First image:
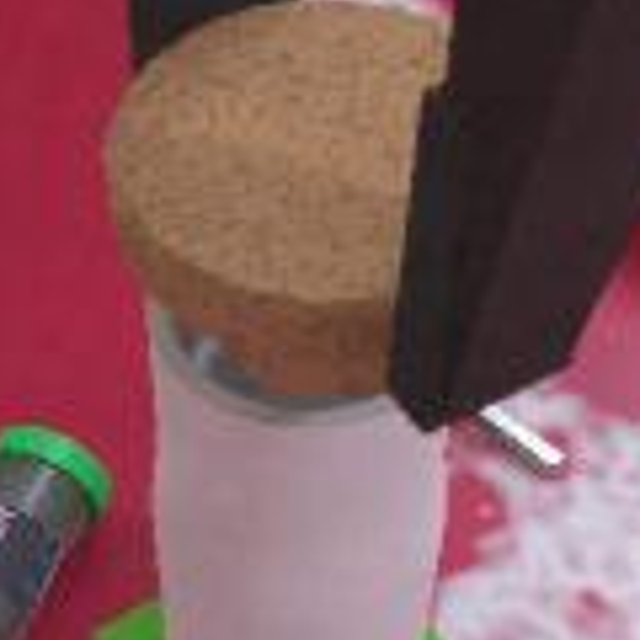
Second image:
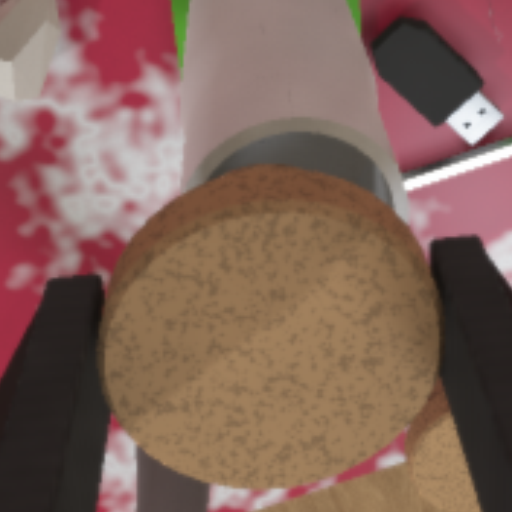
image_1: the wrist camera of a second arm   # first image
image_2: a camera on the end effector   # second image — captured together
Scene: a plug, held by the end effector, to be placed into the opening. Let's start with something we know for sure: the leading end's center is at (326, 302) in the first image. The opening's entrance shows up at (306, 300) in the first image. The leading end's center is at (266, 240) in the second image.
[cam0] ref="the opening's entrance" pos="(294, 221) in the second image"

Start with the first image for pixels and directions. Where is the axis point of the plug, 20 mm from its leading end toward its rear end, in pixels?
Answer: (329, 163)
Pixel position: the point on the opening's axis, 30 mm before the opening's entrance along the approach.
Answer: (313, 87)
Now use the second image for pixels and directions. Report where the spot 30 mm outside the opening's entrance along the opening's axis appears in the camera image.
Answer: (315, 376)
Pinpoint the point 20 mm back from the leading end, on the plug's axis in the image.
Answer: (273, 339)
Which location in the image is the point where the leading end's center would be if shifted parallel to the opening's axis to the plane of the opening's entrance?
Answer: (265, 222)
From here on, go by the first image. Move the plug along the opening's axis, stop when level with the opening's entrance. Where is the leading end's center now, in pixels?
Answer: (325, 329)
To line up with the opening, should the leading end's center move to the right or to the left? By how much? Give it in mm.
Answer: left, 2 mm
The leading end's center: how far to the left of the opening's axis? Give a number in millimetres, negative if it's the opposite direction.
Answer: -2
